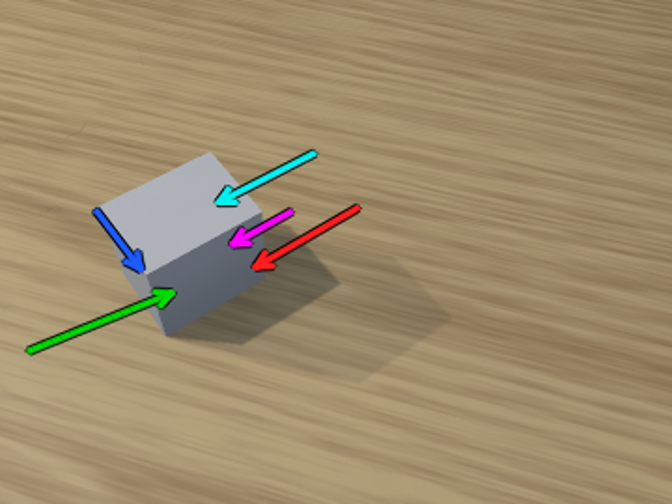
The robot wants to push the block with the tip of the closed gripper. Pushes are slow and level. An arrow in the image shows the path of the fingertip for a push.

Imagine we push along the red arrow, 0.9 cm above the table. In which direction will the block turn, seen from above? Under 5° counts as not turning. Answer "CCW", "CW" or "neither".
CW
